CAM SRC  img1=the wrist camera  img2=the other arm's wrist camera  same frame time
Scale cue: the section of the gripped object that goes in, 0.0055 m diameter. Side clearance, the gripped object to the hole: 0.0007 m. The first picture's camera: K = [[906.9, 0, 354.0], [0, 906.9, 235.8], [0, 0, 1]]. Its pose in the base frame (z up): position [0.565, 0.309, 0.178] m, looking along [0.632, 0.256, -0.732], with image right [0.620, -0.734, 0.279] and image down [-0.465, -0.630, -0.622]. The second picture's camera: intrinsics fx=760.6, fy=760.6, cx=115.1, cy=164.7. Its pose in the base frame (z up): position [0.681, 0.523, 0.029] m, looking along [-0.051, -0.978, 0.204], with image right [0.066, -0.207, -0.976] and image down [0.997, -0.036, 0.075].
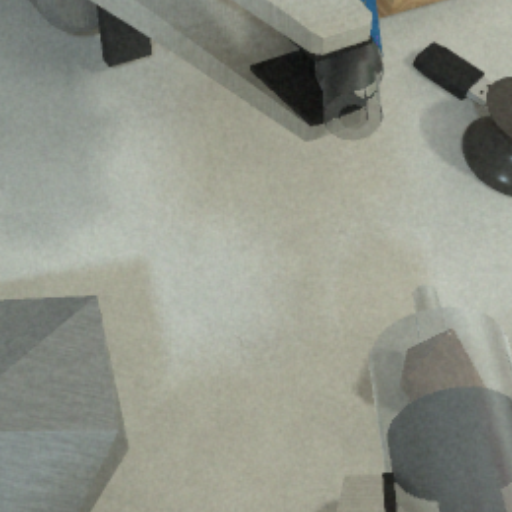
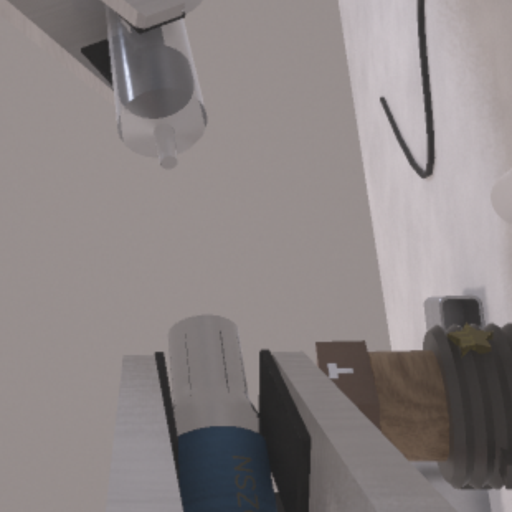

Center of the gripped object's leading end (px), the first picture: [424, 293]
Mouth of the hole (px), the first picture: [353, 116]
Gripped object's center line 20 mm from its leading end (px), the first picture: [443, 378]
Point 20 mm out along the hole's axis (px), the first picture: [357, 173]
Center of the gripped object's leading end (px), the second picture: [168, 162]
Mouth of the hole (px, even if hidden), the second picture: [203, 334]
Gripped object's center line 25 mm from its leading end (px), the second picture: [158, 100]
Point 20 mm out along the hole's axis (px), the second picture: [193, 250]
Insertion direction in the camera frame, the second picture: [0.02, 0.71, -0.70]
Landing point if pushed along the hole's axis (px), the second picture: [188, 362]
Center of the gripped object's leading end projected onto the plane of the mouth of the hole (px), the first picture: [399, 111]

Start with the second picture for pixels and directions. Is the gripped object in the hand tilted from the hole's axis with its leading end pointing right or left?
Right

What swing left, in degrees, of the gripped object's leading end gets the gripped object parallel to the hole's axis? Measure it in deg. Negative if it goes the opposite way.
3

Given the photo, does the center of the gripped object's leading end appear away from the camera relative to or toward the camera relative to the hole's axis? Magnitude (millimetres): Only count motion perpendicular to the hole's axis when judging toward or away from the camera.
Away, 9.9 mm

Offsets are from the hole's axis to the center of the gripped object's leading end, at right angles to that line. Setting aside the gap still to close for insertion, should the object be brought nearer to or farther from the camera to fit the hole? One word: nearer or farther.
nearer

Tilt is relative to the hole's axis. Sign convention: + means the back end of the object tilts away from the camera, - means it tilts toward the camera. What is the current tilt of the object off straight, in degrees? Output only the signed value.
+2

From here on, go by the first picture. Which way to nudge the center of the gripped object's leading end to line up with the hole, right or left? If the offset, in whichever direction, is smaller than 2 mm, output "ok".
Left
